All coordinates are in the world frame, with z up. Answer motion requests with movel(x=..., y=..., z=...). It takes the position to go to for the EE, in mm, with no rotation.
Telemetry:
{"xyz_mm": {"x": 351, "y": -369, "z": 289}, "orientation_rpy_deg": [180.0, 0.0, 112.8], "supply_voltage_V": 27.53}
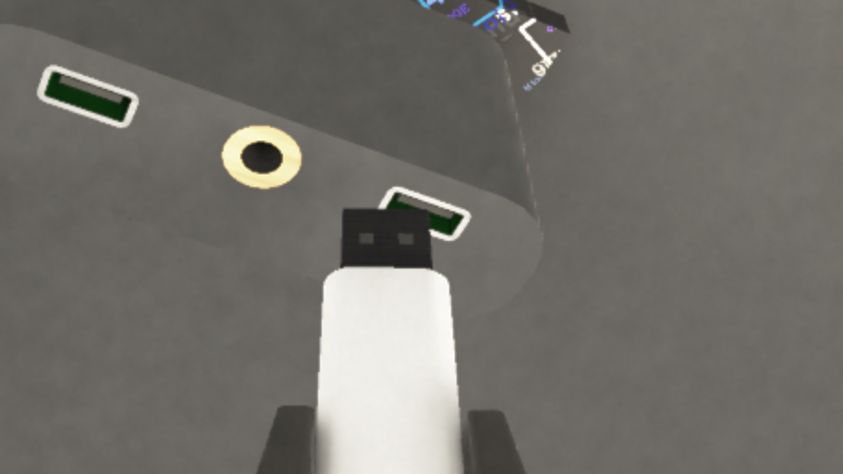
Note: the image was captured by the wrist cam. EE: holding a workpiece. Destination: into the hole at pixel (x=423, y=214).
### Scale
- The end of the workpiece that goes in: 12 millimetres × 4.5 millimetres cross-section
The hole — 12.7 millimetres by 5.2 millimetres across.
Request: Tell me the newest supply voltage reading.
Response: 27.53 V
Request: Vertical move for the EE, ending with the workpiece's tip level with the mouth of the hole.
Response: movel(x=351, y=-369, z=271)
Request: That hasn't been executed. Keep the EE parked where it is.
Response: movel(x=351, y=-369, z=289)
